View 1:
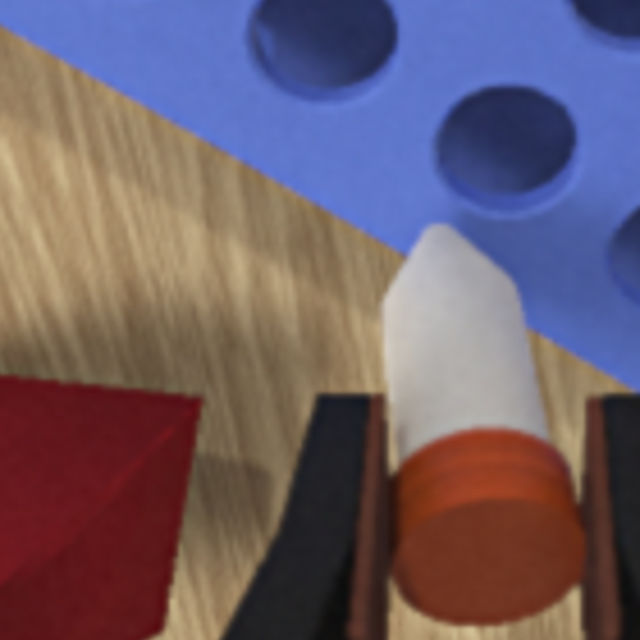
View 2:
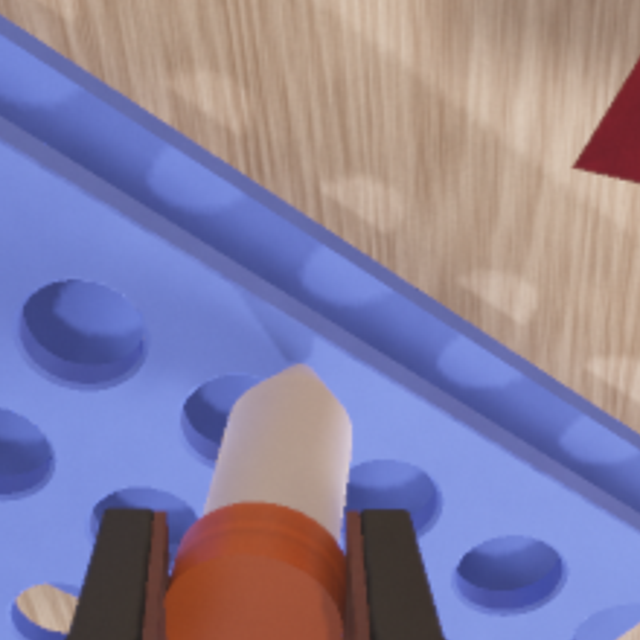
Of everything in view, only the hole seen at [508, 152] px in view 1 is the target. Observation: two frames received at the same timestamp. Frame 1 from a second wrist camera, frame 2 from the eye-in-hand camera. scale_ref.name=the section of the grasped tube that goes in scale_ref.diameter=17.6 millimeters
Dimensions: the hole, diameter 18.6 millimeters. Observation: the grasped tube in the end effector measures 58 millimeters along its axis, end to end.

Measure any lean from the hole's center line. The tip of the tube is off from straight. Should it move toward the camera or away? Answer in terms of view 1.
away

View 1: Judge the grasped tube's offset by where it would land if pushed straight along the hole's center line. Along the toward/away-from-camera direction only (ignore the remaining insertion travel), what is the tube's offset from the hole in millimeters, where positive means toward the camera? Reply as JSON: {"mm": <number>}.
{"mm": -11.2}

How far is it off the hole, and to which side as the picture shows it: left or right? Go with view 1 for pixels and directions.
9.5 mm to the left

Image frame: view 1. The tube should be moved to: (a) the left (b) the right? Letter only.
b

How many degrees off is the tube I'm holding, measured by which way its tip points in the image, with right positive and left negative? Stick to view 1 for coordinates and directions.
-6°

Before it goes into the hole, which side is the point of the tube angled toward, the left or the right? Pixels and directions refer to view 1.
It's angled toward the left.

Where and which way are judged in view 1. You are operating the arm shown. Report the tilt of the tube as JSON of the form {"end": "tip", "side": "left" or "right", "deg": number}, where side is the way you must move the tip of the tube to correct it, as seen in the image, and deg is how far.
{"end": "tip", "side": "right", "deg": 6}
